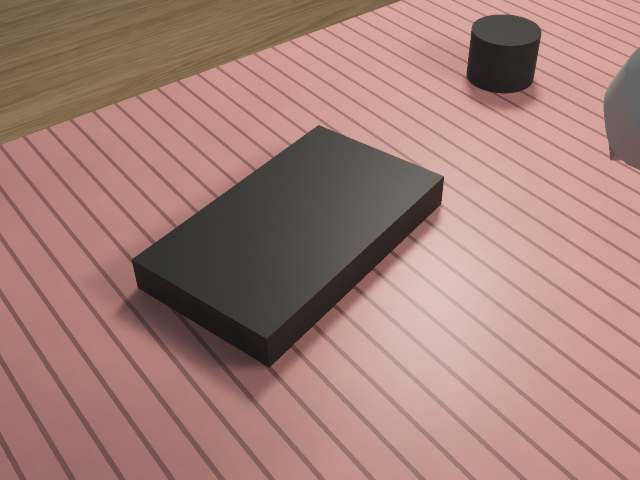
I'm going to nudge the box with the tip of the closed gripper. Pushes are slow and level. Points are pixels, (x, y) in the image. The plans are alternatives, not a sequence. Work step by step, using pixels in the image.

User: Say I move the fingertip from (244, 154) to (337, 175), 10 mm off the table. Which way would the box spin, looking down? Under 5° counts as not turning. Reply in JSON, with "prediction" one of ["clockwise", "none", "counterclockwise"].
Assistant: Center of mass: (297, 229)
Looking along the push, its line passes 72 mm left of the center of mass.
Pushing on the left turns it clockwise.
Answer: {"prediction": "clockwise"}

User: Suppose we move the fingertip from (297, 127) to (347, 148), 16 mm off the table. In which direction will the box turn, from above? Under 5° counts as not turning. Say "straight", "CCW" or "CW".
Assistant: Center of mass: (297, 229)
Looking along the push, its line passes 96 mm left of the center of mass.
Pushing on the left turns it clockwise.
Answer: CW

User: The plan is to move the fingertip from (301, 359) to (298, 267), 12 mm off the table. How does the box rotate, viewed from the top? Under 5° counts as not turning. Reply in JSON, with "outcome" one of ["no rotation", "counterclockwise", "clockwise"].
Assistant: Center of mass: (297, 229)
The line of the push goes through the center of mass.
The fingertip meets that side 50° from head-on, so it slides along it, and the force ends up left of the center of mass.
That turns it clockwise.
Answer: {"outcome": "clockwise"}

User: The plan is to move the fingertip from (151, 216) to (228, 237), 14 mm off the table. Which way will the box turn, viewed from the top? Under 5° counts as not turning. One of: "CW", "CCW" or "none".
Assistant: Center of mass: (297, 229)
Looking along the push, its line passes 27 mm right of the center of mass.
Pushing on the right turns it counterclockwise.
Answer: CCW

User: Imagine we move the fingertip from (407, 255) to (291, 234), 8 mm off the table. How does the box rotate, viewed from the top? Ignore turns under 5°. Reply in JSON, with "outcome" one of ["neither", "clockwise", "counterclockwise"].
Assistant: Center of mass: (297, 229)
Looking along the push, its line passes 1 mm left of the center of mass.
That leaves almost no lever to turn it.
Answer: {"outcome": "neither"}

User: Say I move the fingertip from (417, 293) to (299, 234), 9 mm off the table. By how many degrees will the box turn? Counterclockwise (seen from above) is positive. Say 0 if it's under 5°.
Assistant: Center of mass: (297, 229)
The line of the push goes through the center of mass.
That leaves almost no lever to turn it.
Answer: 0

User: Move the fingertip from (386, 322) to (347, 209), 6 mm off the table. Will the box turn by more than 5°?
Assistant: Center of mass: (297, 229)
Looking along the push, its line passes 40 mm right of the center of mass.
Pushing on the right turns it counterclockwise.
Answer: Yes

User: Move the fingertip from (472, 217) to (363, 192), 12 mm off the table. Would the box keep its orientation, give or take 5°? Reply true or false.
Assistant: Center of mass: (297, 229)
Looking along the push, its line passes 56 mm right of the center of mass.
Pushing on the right turns it counterclockwise.
Answer: false
